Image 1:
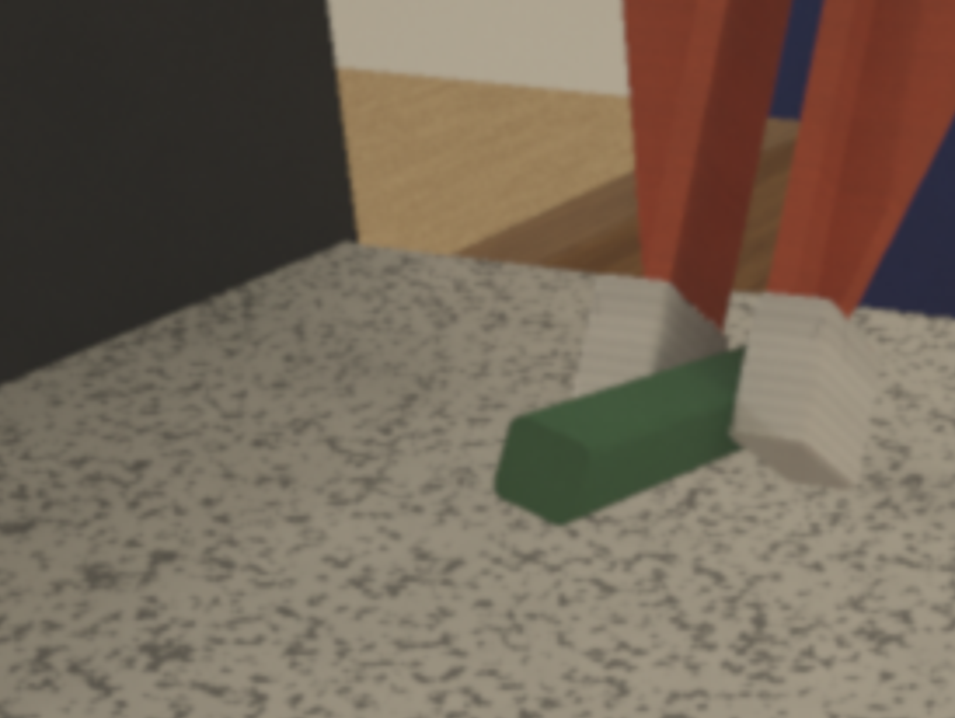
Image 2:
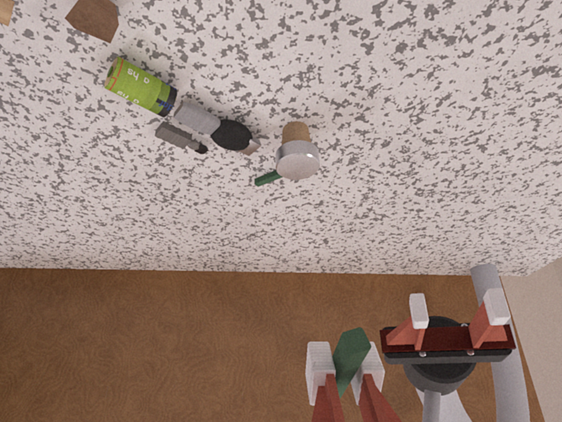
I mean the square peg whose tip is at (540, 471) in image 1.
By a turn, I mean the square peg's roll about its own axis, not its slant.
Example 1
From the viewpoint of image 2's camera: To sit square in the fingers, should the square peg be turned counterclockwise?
No
